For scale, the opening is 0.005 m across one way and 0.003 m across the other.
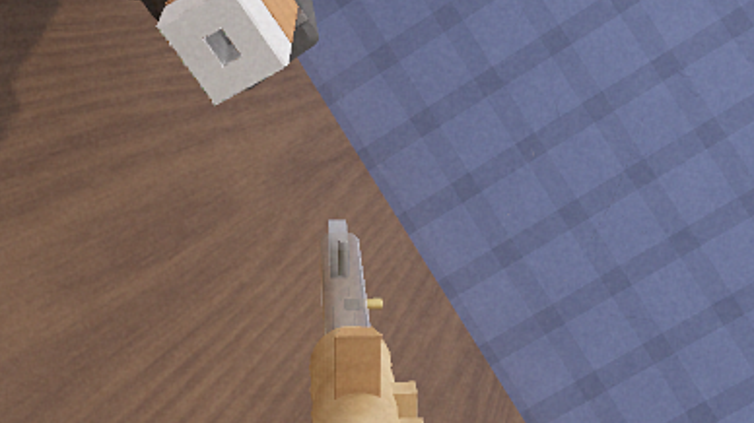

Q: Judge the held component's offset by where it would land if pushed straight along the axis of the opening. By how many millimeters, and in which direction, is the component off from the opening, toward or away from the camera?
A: 27.6 mm away from the camera
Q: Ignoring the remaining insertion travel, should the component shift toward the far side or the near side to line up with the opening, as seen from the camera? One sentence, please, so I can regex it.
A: It should shift toward the near side.
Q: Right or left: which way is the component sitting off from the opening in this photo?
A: right
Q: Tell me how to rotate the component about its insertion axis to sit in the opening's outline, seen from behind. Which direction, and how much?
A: Counterclockwise, 32 degrees
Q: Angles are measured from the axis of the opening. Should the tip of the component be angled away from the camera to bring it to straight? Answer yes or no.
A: no
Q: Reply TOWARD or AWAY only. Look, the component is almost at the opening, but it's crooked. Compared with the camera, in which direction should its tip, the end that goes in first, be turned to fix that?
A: TOWARD
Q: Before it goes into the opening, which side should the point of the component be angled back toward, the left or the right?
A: It should be angled back toward the right.
